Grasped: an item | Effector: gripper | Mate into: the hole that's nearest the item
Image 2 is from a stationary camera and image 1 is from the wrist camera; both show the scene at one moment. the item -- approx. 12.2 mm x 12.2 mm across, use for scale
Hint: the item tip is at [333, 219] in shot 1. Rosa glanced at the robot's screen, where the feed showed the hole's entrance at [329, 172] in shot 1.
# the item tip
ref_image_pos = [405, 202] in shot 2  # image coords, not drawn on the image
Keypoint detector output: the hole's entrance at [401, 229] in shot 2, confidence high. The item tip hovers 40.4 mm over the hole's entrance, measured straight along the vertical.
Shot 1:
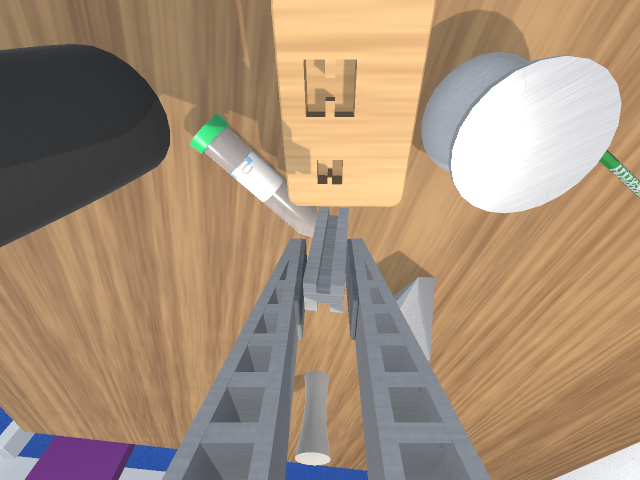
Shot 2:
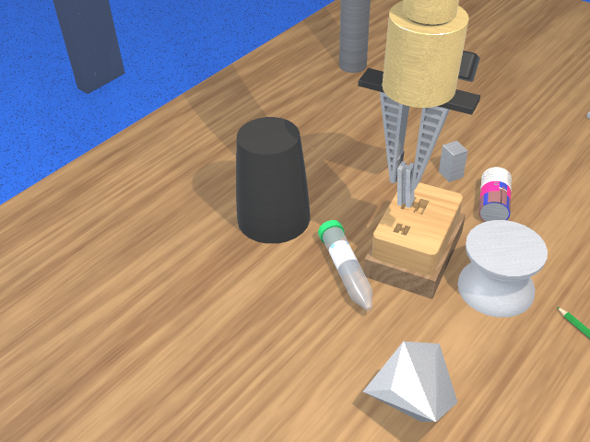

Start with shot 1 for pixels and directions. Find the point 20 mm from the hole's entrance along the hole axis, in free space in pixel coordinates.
[329, 188]
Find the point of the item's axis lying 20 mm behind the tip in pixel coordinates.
[330, 248]
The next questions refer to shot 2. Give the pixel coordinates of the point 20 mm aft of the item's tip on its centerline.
[405, 186]
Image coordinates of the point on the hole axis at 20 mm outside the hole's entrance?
[403, 214]
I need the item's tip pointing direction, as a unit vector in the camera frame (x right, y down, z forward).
[0.11, 0.72, 0.68]
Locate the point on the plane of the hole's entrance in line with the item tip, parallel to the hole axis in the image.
[402, 233]
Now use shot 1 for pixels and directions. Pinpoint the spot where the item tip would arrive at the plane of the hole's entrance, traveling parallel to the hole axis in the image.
[334, 180]
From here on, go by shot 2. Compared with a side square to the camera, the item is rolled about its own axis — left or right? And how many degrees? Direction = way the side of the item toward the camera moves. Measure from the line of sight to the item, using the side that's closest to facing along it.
Hard to tell from this view: probably between 36° left and 9° left. A closer look or another angle would help.
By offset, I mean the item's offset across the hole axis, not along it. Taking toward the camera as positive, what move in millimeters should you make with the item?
-5.3 mm
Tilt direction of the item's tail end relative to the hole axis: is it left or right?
left
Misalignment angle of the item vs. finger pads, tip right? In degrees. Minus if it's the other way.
5
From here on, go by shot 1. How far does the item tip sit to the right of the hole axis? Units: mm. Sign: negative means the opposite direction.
2.4
